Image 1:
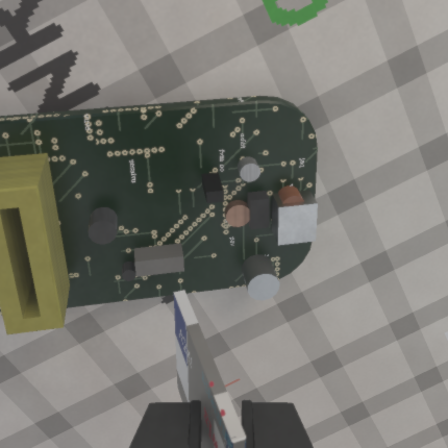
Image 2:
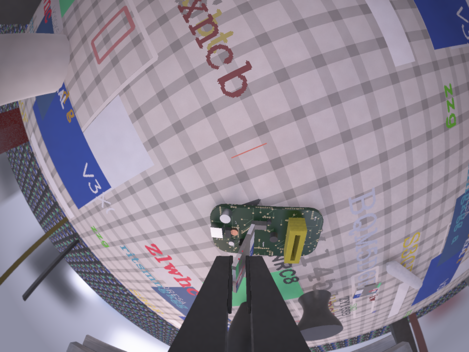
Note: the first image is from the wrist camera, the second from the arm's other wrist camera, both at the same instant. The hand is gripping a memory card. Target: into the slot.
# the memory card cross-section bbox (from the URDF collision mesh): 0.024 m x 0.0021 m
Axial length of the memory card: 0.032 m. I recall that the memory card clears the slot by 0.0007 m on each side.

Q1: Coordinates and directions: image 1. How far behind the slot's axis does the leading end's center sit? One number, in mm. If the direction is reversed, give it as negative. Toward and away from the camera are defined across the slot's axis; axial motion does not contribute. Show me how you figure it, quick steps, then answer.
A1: Image 1: leading end at [180, 339], slot at [21, 265]
Image 2: leading end at [252, 239], slot at [295, 248]
Let g be the gap along the axis, d the offset away from image 1's camera, and s the offset to the right in image 1
s ≈ 30.8 mm
In image 1 it looks 8.0 mm out along the axis: 0.61 g + 0.77 d - 0.17 s = 8.0
In image 2 it looks -8.5 mm out along the axis: 0.73 g - 0.64 d - 0.25 s = -8.5
Solving: g = 8.2 mm, d = 10.7 mm
Final answer: 10.7

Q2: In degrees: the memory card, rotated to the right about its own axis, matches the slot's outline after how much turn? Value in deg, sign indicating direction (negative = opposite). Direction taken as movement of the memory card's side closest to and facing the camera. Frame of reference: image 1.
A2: -2
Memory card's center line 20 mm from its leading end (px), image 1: [212, 427]
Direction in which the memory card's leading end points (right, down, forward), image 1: [-0.32, -0.39, 0.86]
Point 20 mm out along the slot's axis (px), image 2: [297, 271]
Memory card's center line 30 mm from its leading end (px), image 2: [235, 277]
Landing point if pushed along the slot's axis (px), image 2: [253, 230]
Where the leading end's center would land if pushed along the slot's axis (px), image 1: [177, 310]

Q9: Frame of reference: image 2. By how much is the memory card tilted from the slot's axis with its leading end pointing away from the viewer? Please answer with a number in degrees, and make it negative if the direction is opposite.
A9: 1
